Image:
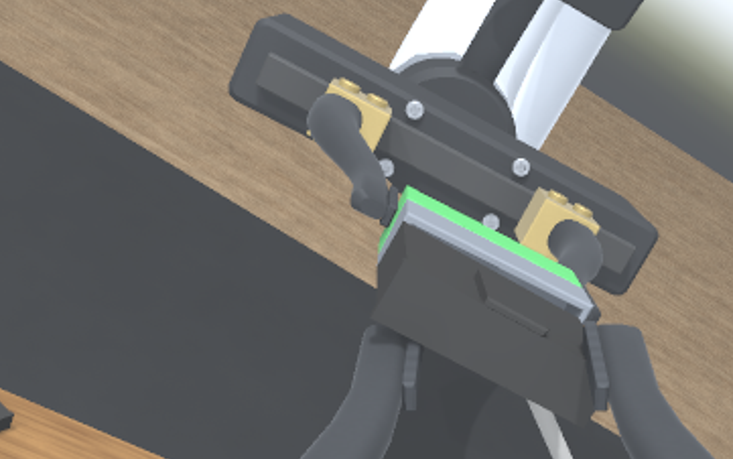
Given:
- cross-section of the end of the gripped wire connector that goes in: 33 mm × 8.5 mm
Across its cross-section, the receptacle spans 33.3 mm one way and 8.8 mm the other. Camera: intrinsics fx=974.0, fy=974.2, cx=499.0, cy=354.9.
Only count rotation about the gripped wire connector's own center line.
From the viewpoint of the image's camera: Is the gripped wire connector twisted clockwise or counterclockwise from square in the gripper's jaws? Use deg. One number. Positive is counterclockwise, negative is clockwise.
-31
